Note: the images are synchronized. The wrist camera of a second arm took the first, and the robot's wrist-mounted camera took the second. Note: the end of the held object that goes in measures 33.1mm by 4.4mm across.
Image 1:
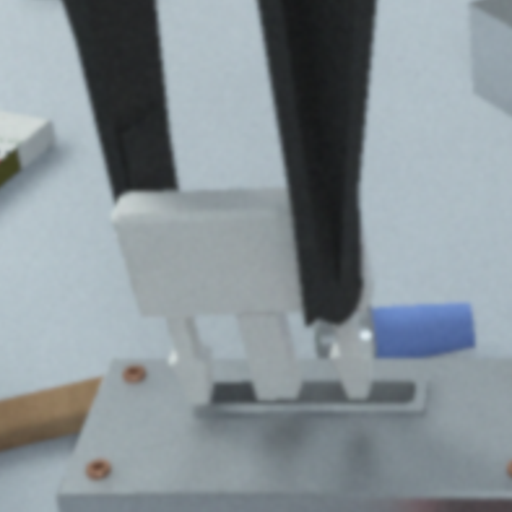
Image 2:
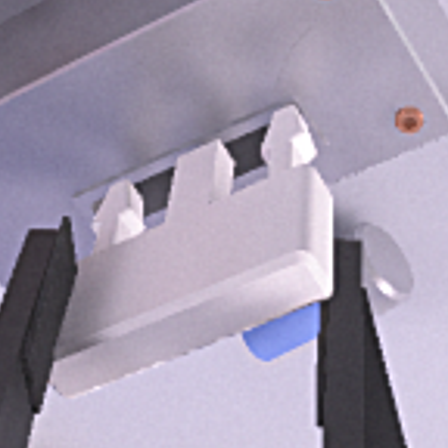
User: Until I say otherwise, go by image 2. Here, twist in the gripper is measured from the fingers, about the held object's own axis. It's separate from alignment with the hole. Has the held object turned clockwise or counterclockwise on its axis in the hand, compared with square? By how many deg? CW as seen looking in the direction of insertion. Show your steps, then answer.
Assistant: Across its leading end, its midline runs from [116, 198] to [300, 116]
Square in the fingers, that would run from [101, 156] to [313, 160]
So it's rolled about 28° counterclockwise
Answer: counterclockwise, 28 deg
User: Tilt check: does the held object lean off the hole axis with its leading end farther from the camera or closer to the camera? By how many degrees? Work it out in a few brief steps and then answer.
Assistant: Leading end at [206, 158]
30 mm back along its center line: [185, 284]
If it were straight, that would be at [179, 300]
The difference has a component of 16.5 px closer to the camera
At about 6.08 px/mm, that's 16.5 / 6.08 = 2.7 mm
Its tail end leans asin(2.7 / 30) = 5° that way, so its leading end points farther from the camera
Answer: farther, 5 deg
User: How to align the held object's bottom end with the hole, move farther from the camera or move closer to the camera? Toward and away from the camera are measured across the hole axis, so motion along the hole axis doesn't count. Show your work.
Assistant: Image 2: leading end at [206, 158], hole at [195, 175]
Image 1: leading end at [280, 392], hole at [311, 392]
Let g be the gap along the axis, d the offset away from image 2's camera, and s the offset to the right in image 2
s ≈ 1.0 mm
In image 2 it looks -2.7 mm out along the axis: 0.6 g + 0.8 d = -2.7
In image 1 it looks -5.1 mm across the axis (right is positive): 0.81 d - 0.59 s = -5.1
Solving: g = 2.9 mm, d = -5.6 mm
Answer: farther
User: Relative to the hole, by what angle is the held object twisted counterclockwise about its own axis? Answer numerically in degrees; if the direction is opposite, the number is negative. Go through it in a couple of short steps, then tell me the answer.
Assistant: Across its leading end, its midline runs from [116, 198] to [300, 116]
Matched to the hole, that would run from [118, 201] to [299, 113]
So it's rolled about 2° clockwise
Answer: -2
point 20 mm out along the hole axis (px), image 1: [300, 295]
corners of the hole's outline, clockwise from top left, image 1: [212, 381], [417, 381], [413, 403], [204, 404]
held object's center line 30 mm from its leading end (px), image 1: [245, 249]
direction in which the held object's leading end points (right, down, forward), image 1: [0.07, 0.81, 0.58]
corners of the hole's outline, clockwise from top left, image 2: [87, 204], [289, 114], [310, 145], [110, 232]
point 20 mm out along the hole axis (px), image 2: [178, 265]
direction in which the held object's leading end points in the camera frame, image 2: [-0.01, -0.51, 0.86]
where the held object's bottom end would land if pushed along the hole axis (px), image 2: [208, 146]
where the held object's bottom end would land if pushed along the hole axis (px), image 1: [282, 406]
